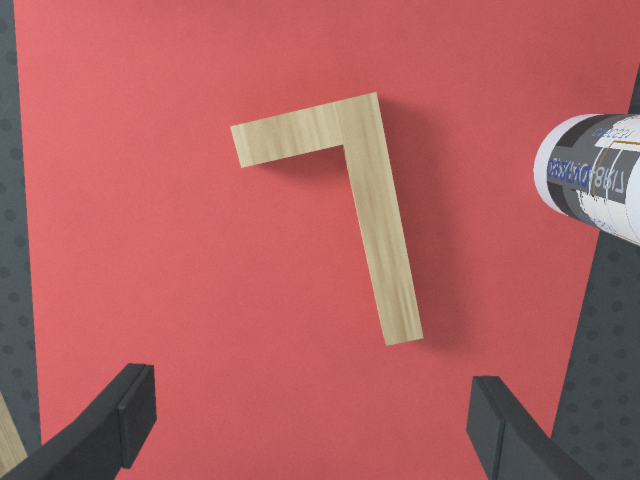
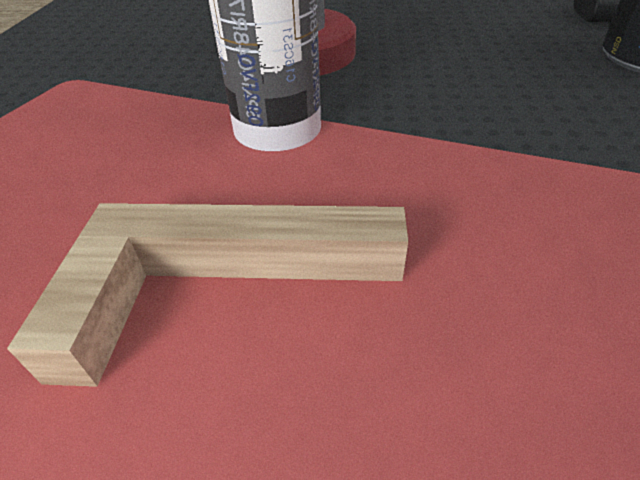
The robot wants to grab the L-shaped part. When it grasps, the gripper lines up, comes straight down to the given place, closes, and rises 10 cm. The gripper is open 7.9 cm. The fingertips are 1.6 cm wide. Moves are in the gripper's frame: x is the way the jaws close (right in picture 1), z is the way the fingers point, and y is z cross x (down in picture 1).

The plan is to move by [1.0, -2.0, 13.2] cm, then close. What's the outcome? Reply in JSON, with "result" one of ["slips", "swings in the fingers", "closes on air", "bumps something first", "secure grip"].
{"result": "secure grip"}

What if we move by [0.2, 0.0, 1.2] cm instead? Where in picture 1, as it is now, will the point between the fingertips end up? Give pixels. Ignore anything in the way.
[322, 374]

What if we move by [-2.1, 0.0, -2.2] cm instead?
[212, 452]
